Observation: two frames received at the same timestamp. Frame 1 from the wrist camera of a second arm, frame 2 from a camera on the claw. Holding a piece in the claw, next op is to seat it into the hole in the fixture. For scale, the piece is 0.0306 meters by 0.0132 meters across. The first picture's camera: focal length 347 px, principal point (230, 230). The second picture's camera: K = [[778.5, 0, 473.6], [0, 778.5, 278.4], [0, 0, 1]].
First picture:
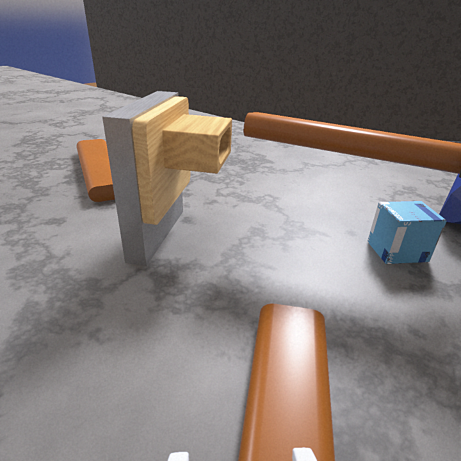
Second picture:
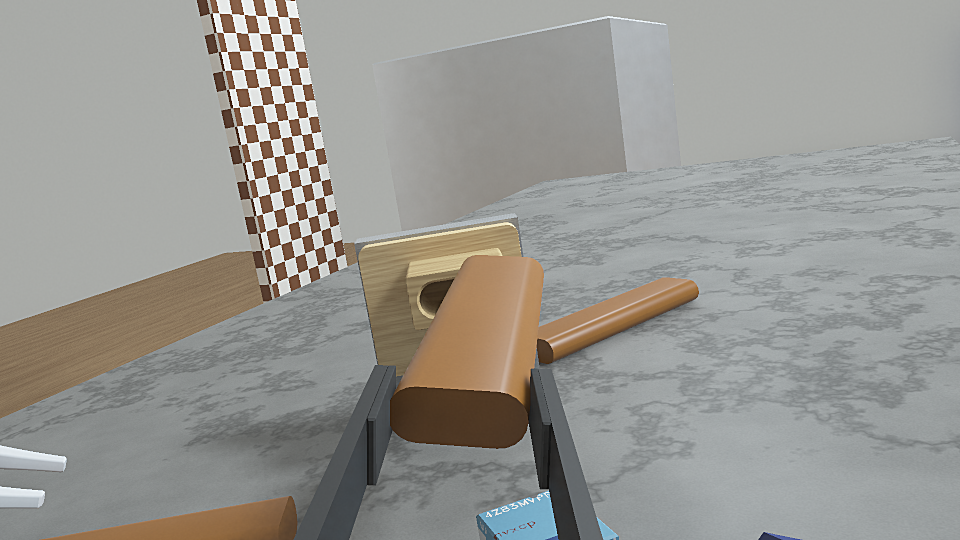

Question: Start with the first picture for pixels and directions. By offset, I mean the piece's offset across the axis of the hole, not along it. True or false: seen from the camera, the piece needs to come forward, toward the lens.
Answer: True

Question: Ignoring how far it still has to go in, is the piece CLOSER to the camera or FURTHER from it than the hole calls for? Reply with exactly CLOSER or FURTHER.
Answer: FURTHER

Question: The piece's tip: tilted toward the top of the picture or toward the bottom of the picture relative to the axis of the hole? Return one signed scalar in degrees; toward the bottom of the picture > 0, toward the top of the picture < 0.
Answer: -4.3

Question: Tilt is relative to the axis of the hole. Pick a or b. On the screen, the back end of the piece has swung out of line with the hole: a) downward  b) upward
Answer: a

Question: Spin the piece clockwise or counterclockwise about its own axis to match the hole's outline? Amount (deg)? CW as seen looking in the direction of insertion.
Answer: 10.1° counterclockwise

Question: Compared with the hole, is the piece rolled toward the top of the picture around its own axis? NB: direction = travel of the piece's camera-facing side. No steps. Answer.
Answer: yes

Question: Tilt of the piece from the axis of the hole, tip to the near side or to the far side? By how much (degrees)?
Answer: 8.8° to the far side

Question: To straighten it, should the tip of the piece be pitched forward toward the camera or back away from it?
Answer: The tip should be pitched forward toward the camera.

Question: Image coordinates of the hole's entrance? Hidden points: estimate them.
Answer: (225, 144)

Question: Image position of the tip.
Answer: (251, 124)

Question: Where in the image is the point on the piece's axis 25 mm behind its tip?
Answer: (292, 130)

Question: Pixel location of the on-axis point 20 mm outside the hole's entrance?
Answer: (259, 148)

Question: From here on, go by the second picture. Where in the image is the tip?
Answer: (501, 273)

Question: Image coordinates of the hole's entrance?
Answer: (459, 296)

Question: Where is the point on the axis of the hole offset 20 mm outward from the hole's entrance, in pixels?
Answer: (461, 309)

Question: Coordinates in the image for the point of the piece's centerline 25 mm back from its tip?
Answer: (496, 292)

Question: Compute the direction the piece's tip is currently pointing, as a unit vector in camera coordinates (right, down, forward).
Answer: [0.11, -0.26, 0.96]

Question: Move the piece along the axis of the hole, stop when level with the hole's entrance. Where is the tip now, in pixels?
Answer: (499, 267)

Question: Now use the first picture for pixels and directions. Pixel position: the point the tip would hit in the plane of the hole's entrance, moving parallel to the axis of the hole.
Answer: (231, 122)
